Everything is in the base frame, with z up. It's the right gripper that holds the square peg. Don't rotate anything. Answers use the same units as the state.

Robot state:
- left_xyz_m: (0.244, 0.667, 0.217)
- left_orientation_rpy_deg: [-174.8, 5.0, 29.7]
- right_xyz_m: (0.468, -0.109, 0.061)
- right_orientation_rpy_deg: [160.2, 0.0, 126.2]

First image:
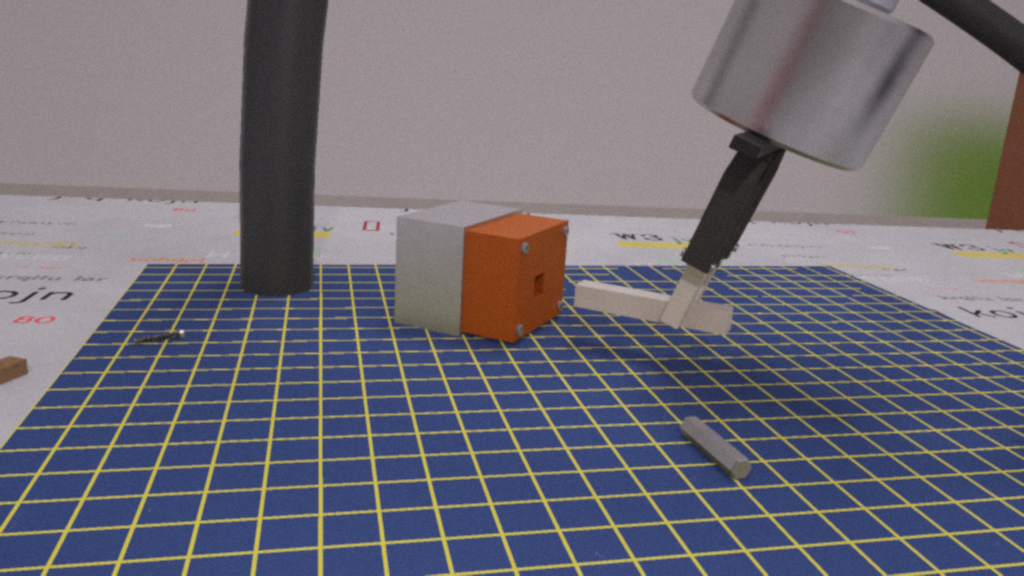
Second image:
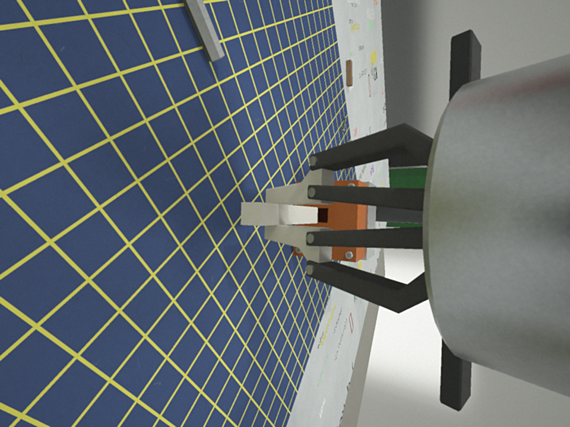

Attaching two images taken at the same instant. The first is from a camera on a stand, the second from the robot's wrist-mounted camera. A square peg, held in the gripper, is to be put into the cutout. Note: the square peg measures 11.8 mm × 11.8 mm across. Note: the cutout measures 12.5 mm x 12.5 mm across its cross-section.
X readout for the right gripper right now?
0.468
